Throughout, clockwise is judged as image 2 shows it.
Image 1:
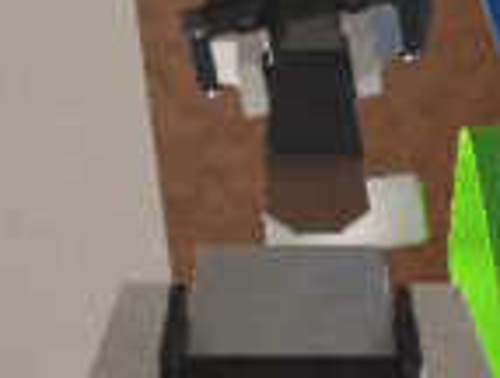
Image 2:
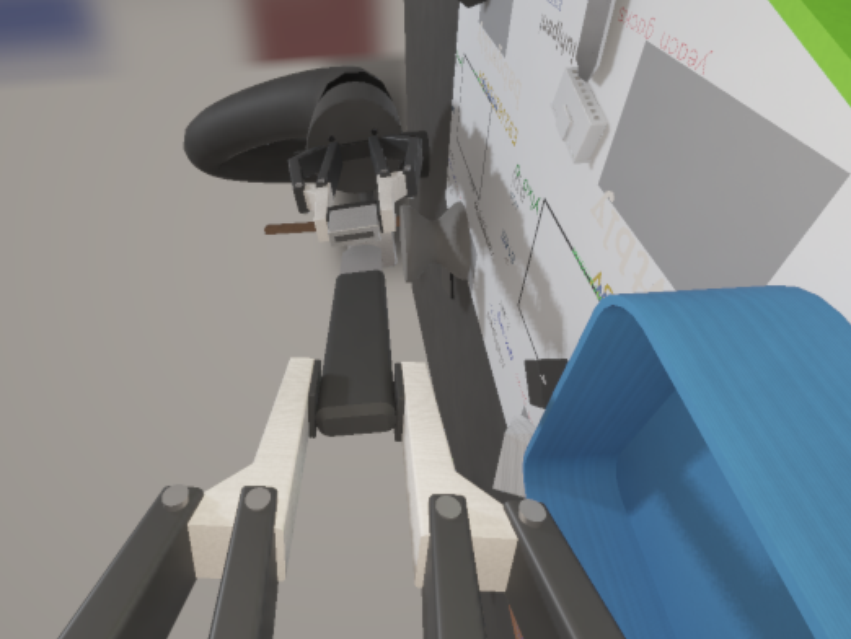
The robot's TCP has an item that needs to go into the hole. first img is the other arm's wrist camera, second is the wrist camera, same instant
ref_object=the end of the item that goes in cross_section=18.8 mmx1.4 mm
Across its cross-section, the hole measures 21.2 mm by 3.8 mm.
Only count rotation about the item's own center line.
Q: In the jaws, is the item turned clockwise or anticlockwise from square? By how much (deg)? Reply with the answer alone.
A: 10° anticlockwise
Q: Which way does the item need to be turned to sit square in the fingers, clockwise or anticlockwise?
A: Clockwise
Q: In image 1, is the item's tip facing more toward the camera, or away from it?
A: Toward
